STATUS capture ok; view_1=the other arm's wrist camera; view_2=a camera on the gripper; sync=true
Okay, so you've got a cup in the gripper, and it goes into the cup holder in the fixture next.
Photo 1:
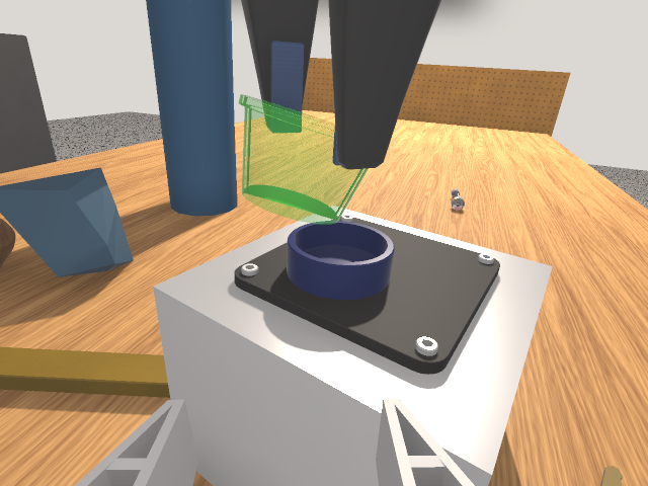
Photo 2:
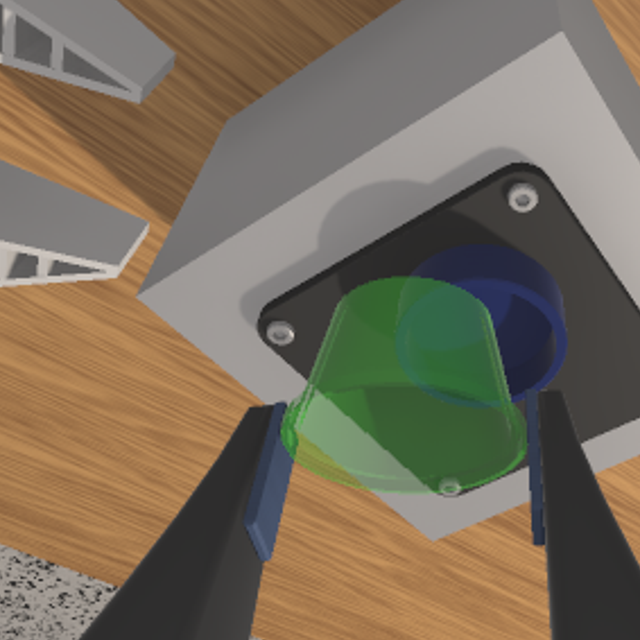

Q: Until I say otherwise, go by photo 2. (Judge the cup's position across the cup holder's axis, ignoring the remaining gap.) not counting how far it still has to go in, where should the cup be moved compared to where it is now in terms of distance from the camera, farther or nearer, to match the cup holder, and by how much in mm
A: farther, 20.1 mm
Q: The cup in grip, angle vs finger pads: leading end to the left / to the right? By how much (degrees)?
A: Right, 1°
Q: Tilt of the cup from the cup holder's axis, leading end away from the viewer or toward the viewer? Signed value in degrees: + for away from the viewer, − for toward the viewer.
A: -15
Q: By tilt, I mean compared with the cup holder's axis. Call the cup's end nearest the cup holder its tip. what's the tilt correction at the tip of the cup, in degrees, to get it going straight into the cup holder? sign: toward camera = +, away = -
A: -15°
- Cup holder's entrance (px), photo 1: (340, 240)
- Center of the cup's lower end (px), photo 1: (291, 204)
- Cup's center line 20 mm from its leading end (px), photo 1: (313, 128)
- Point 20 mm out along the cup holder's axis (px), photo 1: (345, 180)
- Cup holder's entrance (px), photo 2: (481, 348)
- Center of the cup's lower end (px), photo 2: (413, 325)
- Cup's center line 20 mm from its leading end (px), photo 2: (407, 430)
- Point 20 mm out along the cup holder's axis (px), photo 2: (480, 420)
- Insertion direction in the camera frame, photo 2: [-0.04, -0.67, 0.74]
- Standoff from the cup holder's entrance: 17.9 mm
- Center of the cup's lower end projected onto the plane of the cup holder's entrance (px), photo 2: (420, 263)
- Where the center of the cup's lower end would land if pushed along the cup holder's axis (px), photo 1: (290, 264)
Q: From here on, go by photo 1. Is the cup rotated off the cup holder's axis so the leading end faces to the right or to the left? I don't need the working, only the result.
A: Left
